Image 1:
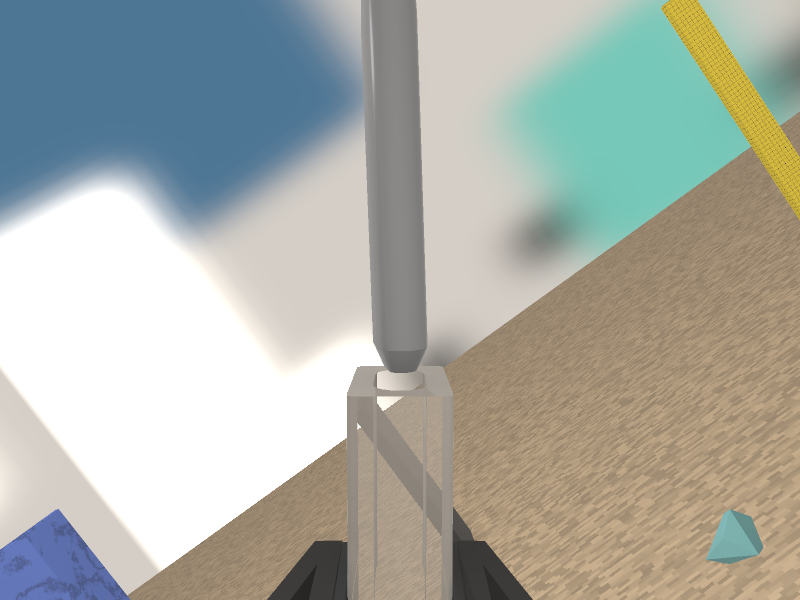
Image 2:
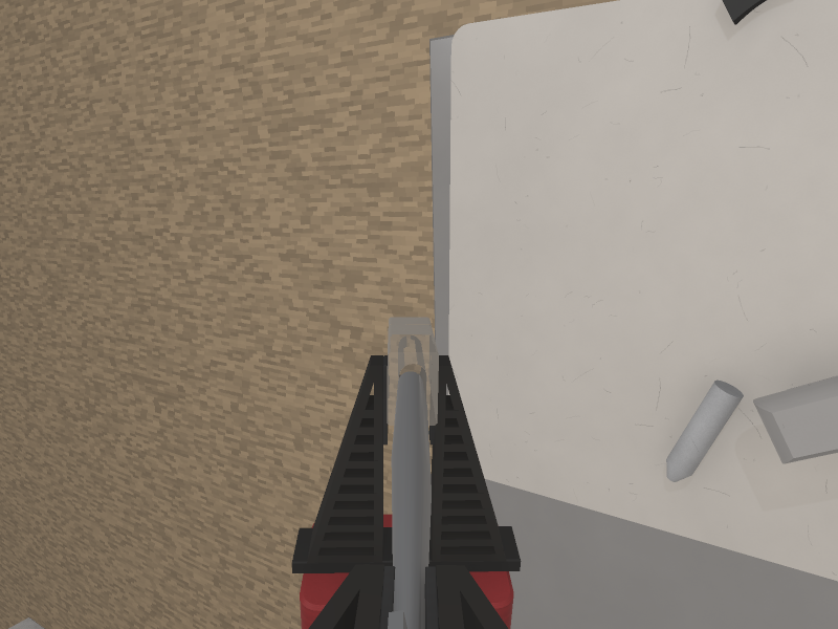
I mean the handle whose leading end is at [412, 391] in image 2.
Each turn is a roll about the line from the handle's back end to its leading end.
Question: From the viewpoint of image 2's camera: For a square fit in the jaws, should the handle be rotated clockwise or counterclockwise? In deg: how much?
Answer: 11 deg clockwise
